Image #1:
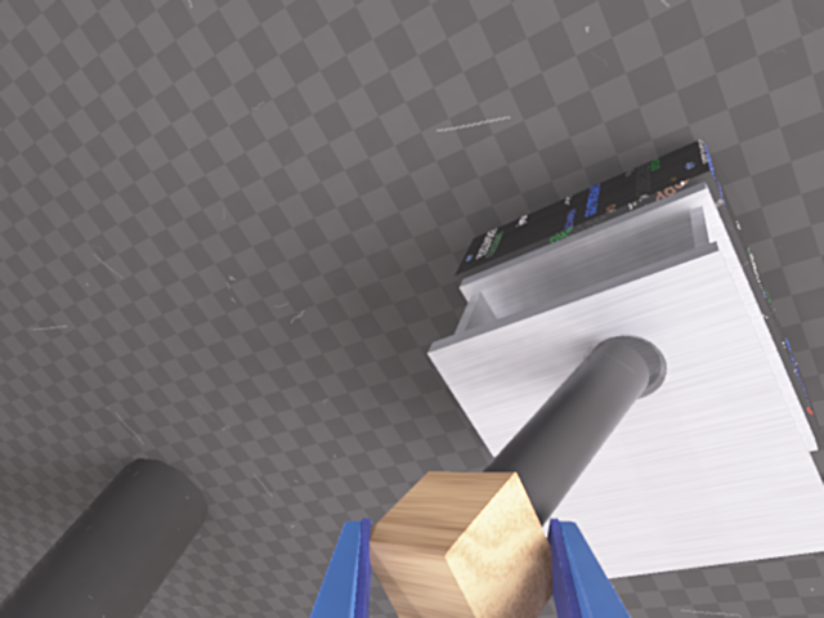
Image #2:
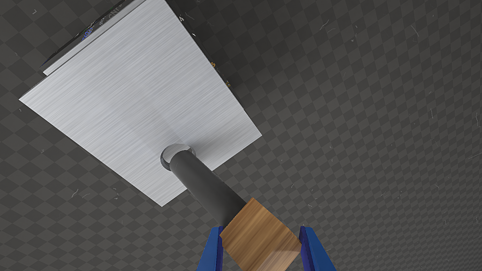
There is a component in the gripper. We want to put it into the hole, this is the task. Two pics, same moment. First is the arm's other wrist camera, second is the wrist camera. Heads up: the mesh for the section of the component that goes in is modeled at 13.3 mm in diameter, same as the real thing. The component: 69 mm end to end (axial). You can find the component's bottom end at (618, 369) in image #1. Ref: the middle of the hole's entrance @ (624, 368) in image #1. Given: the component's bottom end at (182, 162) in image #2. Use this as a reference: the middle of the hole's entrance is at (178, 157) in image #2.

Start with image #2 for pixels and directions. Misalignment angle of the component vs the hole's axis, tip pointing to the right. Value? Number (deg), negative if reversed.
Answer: -21

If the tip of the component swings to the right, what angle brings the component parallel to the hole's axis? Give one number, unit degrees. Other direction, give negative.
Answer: 21

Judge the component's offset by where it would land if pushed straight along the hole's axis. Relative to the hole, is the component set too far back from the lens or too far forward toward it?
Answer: Too far back from the lens, 1 mm.

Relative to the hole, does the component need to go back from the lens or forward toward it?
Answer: Forward toward the lens, 1 mm.
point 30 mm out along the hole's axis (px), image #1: (619, 464)
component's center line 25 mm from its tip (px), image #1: (565, 433)
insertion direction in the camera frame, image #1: [0.29, -0.51, 0.81]
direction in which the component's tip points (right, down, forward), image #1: [0.61, -0.42, 0.67]
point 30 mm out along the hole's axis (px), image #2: (186, 198)
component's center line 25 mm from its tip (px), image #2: (208, 189)
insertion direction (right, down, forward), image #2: [-0.29, -0.50, 0.82]
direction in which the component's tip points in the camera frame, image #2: [-0.61, -0.41, 0.68]
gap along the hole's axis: 2 mm
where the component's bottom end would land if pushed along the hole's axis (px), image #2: (181, 159)
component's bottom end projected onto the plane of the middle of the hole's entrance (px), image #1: (618, 362)

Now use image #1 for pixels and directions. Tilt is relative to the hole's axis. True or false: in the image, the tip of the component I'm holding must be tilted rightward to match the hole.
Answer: False
